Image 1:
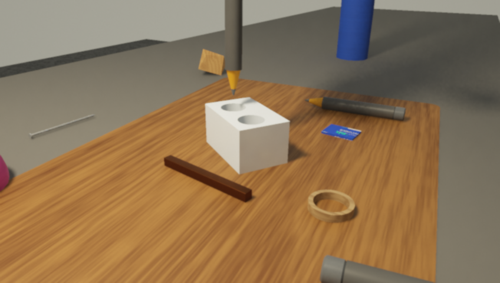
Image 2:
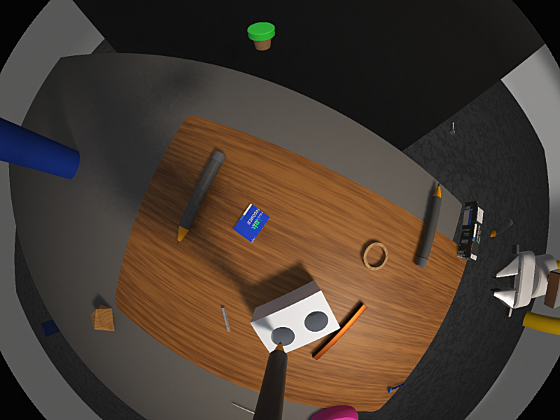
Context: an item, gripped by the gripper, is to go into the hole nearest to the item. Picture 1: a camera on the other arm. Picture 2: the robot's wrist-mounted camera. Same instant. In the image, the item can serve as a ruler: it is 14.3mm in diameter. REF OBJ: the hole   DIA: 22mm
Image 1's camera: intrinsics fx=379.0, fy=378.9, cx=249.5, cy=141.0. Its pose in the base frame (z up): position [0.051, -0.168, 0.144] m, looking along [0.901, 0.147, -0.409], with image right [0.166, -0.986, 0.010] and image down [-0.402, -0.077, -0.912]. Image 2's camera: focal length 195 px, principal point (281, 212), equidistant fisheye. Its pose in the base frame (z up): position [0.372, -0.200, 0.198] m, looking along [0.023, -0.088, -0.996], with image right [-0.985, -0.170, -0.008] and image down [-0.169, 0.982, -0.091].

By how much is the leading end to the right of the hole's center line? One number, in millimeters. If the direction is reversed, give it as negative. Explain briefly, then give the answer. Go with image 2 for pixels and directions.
Leading end at (280, 342), hole at (282, 336)
Gap along the axis ≈ 10.5 mm
Pushed straight in, it lands at (280, 336)
Its miss has a component of 2.1 px to the left
Scale that way ≈ 1.11 px/mm
Offset = 2.1 / 1.11 = 1.9 mm
Answer: -1.9
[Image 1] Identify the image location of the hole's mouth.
(233, 107)
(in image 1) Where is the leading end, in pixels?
(233, 94)
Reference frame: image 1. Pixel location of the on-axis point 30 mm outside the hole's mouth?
(233, 73)
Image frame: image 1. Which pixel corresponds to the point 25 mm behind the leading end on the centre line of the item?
(233, 65)
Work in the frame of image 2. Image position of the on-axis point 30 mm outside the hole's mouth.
(282, 355)
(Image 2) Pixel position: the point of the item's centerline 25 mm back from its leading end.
(277, 359)
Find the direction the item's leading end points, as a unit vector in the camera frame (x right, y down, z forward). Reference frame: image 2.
[0.07, 0.10, 0.99]
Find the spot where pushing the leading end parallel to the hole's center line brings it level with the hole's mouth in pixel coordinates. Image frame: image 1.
(233, 106)
